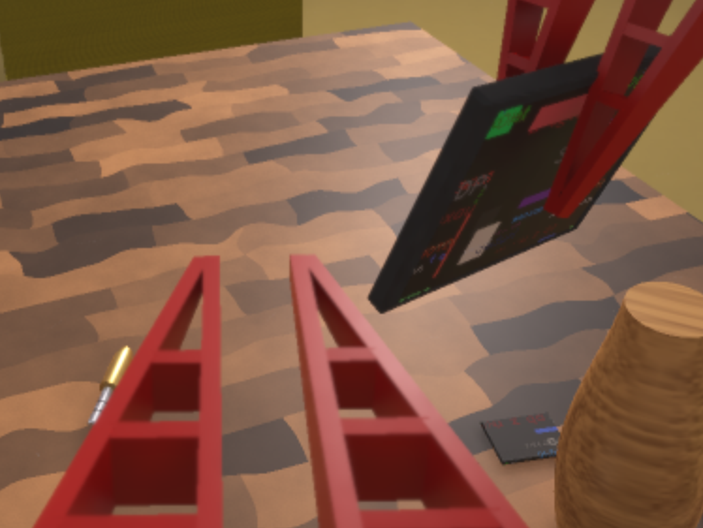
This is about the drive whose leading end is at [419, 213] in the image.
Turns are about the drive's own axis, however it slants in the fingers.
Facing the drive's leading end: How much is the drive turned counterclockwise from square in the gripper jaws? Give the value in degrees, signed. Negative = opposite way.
-19
